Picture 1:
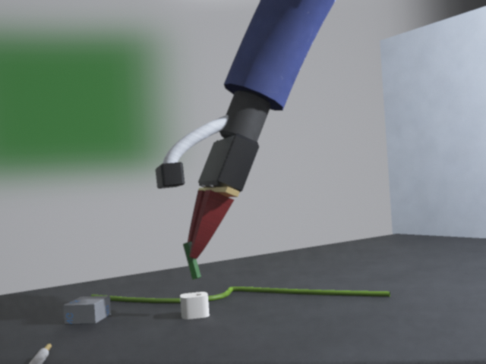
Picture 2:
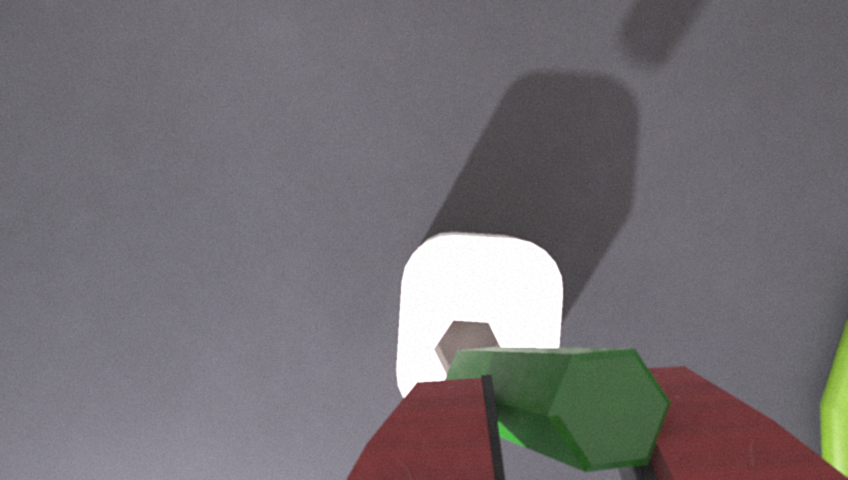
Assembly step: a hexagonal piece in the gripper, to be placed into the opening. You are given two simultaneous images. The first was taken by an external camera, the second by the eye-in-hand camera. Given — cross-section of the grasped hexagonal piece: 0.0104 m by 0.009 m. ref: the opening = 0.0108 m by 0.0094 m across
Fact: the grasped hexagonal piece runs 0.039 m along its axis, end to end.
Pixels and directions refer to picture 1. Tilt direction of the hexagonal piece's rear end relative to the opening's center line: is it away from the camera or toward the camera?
Away

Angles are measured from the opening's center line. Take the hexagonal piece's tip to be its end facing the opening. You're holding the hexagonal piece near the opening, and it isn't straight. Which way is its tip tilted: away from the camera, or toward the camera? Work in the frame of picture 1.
toward

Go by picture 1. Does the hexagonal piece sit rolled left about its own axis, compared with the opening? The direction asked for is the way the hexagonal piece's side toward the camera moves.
No

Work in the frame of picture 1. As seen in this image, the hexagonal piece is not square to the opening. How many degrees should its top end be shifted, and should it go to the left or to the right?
11 degrees, to the right

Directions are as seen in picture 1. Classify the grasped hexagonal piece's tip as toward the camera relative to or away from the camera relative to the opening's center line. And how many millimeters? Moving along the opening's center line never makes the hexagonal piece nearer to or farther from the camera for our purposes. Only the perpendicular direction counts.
Away, 0.9 mm
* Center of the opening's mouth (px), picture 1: [196, 294]
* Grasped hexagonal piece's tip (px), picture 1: [196, 278]
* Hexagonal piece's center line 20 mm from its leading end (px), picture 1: [191, 260]
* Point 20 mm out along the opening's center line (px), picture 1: [195, 275]
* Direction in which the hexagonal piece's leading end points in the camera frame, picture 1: [0.28, 0.94, -0.17]
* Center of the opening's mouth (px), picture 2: [468, 351]
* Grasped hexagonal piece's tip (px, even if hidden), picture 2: [479, 383]
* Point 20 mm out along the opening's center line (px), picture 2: [473, 381]
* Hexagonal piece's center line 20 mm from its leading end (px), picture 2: [530, 393]
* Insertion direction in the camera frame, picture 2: [0.03, -0.03, 1.00]
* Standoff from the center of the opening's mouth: 16.9 mm
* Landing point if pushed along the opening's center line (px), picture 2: [474, 358]
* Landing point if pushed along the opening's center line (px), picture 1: [197, 294]

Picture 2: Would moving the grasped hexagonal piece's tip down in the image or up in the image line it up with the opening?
Up

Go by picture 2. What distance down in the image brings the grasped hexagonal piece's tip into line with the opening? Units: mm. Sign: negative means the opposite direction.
-1.0
